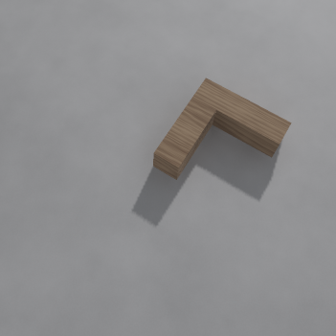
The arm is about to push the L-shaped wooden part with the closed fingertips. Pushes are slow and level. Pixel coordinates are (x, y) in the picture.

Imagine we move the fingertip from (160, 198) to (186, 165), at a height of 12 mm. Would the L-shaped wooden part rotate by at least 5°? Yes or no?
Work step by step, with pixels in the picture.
In the picture, it goes mostly up.
The center of mass is at (215, 126).
The push's line passes through the center of mass.
Pushing up, through the center of mass, slides it with almost no turn.
Answer: No
